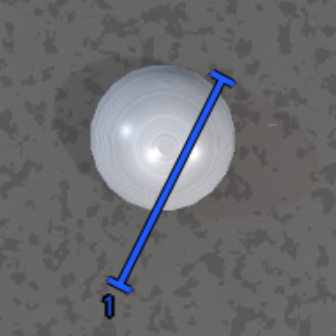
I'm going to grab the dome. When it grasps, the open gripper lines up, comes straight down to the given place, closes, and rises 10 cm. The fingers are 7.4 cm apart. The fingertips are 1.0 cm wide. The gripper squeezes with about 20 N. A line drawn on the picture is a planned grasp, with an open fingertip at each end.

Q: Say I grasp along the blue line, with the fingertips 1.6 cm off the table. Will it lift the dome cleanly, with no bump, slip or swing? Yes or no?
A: No
